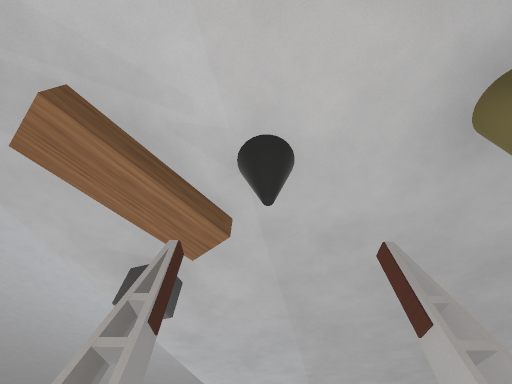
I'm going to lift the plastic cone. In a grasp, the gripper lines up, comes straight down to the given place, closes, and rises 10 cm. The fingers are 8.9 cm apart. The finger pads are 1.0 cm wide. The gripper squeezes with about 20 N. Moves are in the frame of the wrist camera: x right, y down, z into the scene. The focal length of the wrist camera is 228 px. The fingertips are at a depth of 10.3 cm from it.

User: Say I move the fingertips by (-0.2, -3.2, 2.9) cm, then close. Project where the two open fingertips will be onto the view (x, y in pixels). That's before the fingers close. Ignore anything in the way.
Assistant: (194, 180) and (348, 181)

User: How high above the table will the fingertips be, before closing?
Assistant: 3.1 cm

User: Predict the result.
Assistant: It's held firmly, and lifts cleanly.
